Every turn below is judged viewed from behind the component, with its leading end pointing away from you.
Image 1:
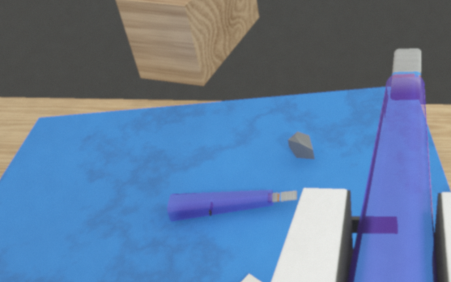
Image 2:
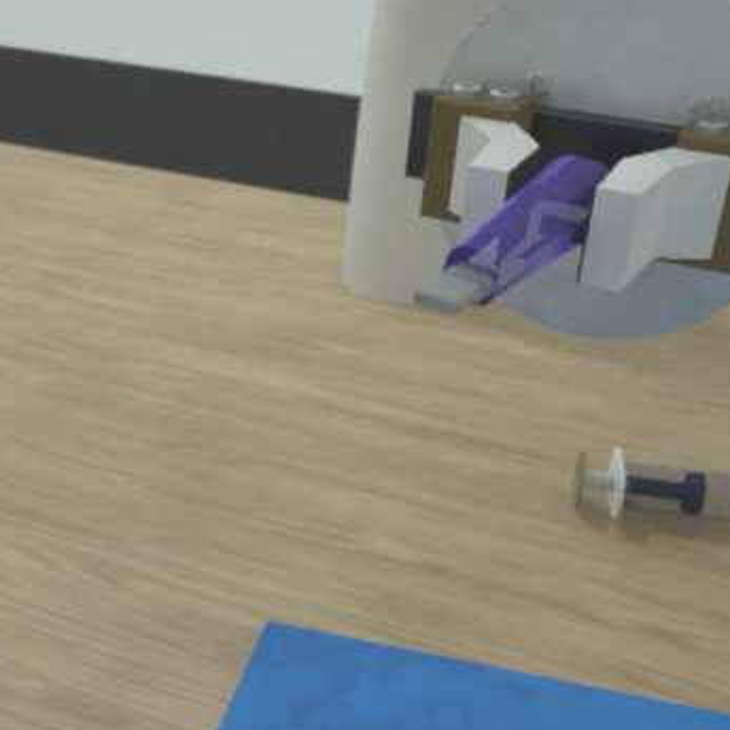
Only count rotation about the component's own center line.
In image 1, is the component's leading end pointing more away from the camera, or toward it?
away
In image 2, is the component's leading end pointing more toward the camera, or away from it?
toward
